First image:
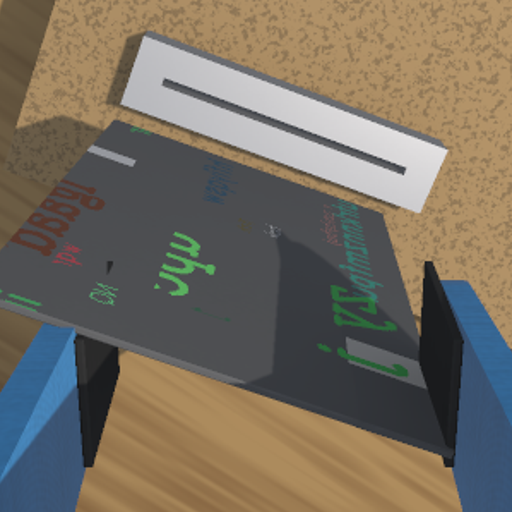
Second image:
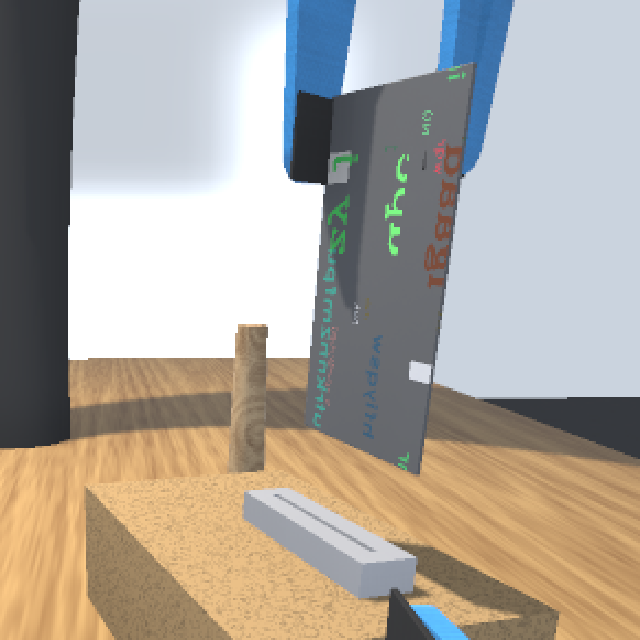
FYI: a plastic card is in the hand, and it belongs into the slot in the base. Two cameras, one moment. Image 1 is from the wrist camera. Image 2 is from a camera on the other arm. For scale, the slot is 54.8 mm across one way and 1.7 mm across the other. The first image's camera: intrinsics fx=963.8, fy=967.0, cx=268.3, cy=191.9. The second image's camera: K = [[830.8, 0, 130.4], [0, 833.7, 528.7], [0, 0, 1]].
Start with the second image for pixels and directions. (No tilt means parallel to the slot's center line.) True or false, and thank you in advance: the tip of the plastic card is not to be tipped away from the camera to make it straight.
True
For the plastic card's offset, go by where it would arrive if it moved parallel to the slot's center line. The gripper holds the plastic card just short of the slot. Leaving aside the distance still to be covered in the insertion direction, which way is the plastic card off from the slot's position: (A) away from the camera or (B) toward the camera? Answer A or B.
B
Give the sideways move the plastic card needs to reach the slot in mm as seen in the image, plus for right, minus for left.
-7.9 mm
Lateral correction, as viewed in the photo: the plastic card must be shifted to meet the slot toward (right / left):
Left
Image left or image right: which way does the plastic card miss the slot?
Image right
